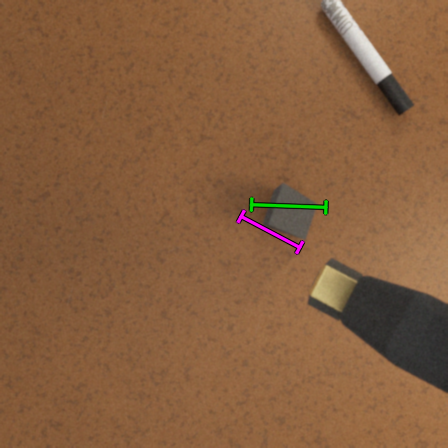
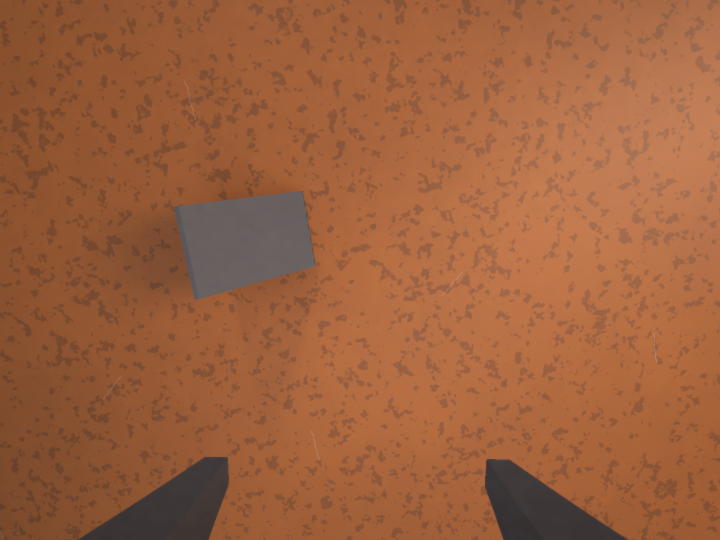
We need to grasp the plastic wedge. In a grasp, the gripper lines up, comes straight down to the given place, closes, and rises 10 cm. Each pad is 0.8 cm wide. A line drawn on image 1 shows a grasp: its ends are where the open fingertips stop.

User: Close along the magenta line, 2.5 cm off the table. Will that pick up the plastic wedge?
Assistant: No
